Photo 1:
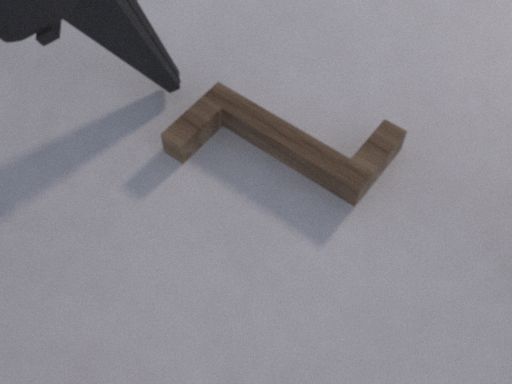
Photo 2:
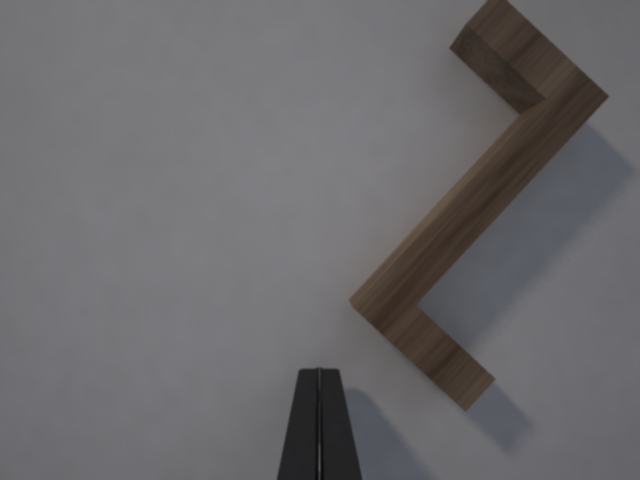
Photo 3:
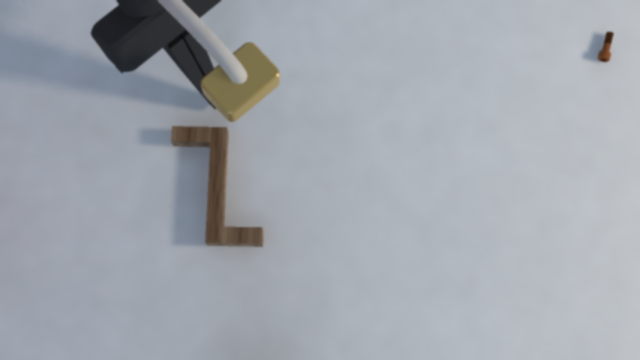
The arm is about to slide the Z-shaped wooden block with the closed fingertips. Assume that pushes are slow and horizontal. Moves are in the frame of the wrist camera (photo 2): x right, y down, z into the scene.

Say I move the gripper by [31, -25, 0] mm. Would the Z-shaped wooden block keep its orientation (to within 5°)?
Yes.

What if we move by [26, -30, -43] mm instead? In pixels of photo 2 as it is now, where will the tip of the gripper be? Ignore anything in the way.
[415, 318]
